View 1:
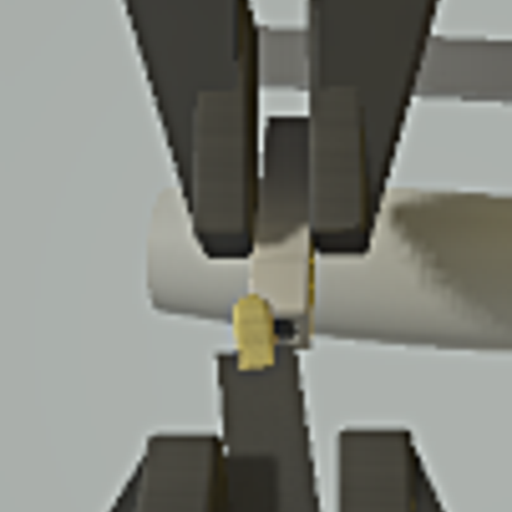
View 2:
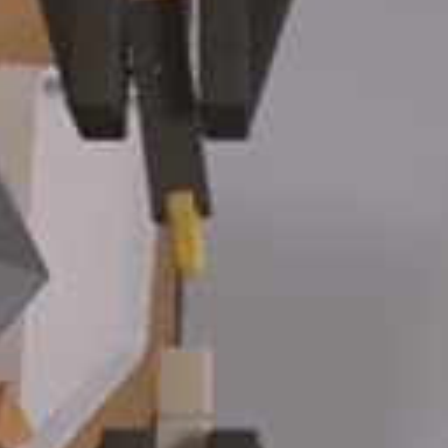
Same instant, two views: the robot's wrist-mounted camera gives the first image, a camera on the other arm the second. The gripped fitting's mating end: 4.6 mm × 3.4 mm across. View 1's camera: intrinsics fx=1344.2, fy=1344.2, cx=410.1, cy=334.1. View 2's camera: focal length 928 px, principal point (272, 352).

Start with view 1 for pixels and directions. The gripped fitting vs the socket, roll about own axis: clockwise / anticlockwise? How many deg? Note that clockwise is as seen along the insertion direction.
Hard to tell from this view: probably between 16 deg clockwise and 29 deg anticlockwise. I'd look again from closer, or from another side.
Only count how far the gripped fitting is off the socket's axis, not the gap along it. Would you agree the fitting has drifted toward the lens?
Yes
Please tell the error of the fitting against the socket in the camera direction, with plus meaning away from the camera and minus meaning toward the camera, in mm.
-12.4 mm
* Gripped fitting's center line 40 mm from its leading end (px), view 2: (158, 35)
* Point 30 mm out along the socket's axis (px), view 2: (187, 170)
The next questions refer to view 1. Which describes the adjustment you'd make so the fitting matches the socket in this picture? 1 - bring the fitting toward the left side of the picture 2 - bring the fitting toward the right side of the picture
2
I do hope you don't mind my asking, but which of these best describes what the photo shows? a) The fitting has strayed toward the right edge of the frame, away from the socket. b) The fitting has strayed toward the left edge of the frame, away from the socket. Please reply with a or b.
b
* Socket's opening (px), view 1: (278, 331)
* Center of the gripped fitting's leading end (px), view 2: (190, 275)
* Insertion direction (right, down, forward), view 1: [-0.02, -0.68, 0.73]
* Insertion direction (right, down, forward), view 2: [0.01, 0.98, -0.22]
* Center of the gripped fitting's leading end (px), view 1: (250, 300)
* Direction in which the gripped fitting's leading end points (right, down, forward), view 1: [-0.16, -0.71, 0.68]
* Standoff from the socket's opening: 8.4 mm
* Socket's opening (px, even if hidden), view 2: (184, 351)
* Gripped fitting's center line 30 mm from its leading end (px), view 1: (275, 505)
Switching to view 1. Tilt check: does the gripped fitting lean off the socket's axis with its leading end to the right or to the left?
Left
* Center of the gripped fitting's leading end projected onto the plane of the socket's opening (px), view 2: (189, 331)
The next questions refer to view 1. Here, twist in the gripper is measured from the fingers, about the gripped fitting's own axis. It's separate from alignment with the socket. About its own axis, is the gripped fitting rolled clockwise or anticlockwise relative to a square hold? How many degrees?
Hard to tell from this view: probably between 19 deg clockwise and 26 deg anticlockwise. A closer look or another angle would help.
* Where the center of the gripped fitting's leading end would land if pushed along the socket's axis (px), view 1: (255, 254)
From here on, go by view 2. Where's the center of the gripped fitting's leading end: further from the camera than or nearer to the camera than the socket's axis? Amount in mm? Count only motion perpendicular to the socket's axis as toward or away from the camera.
Nearer, 12.9 mm
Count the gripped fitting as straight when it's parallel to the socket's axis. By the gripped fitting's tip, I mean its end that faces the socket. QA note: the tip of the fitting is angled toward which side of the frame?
Right
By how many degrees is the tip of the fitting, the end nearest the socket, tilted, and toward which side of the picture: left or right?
8° to the right
